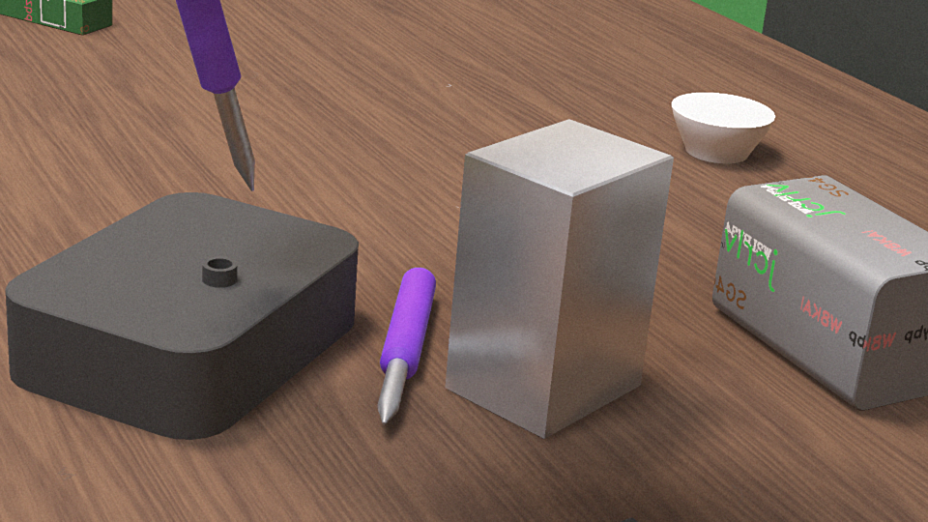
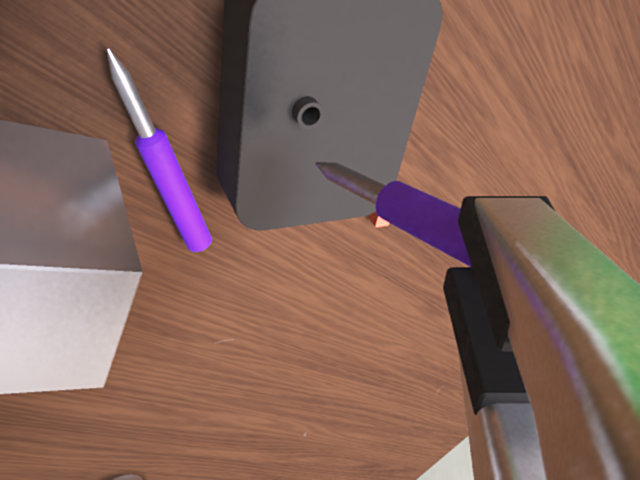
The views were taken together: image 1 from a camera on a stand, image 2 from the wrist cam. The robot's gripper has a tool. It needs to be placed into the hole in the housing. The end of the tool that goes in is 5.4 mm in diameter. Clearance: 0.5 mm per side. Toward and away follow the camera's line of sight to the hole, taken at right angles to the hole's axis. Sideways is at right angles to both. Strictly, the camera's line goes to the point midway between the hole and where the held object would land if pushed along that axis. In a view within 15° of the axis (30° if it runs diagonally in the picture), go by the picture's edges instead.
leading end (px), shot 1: x=252, y=190
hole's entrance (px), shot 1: x=219, y=263
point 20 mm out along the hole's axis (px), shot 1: x=221, y=192
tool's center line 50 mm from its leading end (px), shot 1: x=200, y=10
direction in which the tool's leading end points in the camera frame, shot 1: [0.18, 0.84, 0.52]
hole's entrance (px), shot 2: x=310, y=116
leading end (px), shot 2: x=316, y=163
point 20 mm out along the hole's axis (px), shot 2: x=338, y=147
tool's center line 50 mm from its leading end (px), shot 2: x=450, y=229
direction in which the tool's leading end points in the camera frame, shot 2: [-0.58, -0.38, 0.72]
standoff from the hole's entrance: 21 mm
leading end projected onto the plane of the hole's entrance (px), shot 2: x=289, y=129
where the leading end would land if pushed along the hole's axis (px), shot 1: x=250, y=264
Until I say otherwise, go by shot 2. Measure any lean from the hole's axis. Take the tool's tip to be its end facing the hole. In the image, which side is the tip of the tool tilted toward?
Left
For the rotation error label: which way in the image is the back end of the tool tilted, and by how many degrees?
Right, 16°
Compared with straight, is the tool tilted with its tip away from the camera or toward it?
It's tilted with its tip away from the camera.
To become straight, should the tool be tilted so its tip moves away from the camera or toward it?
It should be tilted so its tip moves toward the camera.
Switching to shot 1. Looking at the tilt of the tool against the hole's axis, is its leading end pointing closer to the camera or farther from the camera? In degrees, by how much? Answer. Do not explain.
farther, 5°
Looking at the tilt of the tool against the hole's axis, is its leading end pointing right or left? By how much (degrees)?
right, 15°
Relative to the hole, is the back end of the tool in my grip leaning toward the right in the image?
No
